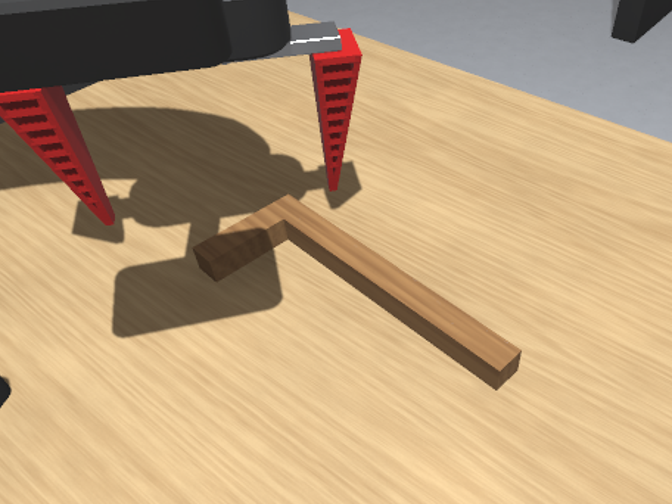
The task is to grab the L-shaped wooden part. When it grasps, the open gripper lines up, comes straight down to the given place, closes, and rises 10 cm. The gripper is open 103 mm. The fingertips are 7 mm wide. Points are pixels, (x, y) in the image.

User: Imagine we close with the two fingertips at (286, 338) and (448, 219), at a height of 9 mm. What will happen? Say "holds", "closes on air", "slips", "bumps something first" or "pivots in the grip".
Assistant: holds
